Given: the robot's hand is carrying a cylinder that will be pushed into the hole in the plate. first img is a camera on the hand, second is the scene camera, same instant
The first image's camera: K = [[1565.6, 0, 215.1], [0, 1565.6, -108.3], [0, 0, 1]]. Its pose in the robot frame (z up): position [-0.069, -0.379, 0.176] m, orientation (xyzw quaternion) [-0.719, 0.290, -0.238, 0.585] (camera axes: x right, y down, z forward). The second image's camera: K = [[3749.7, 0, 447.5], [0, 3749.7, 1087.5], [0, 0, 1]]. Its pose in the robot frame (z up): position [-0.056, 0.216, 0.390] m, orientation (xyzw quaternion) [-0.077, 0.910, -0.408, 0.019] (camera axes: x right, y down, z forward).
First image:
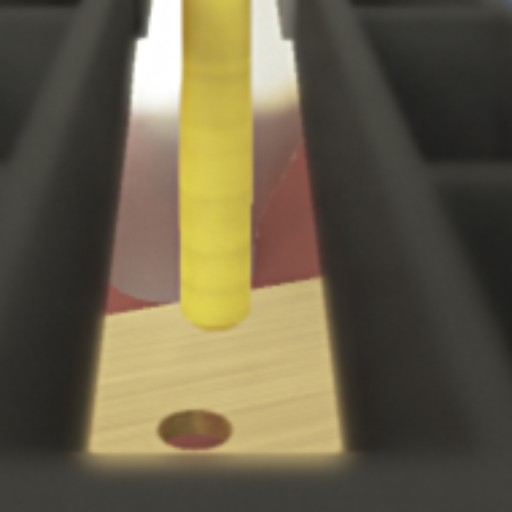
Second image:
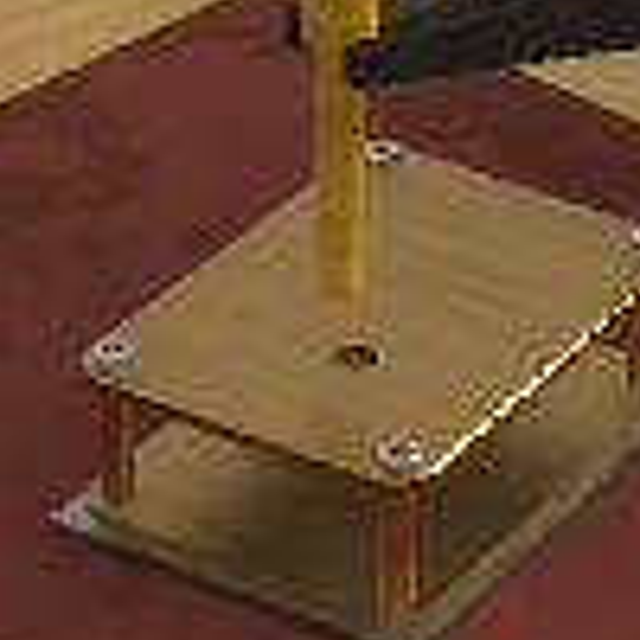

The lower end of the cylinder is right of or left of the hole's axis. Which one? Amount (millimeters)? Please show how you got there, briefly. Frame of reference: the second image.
Tip at (338, 291), hole at (354, 357)
Gap along the axis ≈ 10.8 mm
Pushed straight in, it lands at (337, 354)
Its miss has a component of 16.2 px left
Scale that way ≈ 6.58 px/mm
Offset = 16.2 / 6.58 = 2.5 mm
Answer: 2.5 mm left
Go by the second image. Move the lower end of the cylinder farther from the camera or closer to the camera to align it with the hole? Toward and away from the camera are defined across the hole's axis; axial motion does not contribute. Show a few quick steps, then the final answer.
The second image: tip at (338, 291), hole at (354, 357)
The first image: tip at (215, 321), hole at (194, 429)
Let g be the gap along the axis, d the offset away from the second image's camera, and s the offset to the right in the second image
s ≈ -2.5 mm
In the second image it looks 9.6 mm out along the axis: 0.86 g + 0.51 d = 9.6
In the first image it looks 10.1 mm out along the axis: 0.86 g - 0.31 d - 0.41 s = 10.1
Solving: g = 10.8 mm, d = 0.6 mm
Answer: closer
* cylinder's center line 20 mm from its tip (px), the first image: (215, 128)
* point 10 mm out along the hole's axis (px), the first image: (194, 336)
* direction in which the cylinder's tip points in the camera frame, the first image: [0.00, 0.98, 0.20]
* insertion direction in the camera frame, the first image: [0.00, 0.98, 0.20]
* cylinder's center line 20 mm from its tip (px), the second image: (339, 171)
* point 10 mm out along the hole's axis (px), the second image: (354, 299)
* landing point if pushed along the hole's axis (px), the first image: (215, 421)
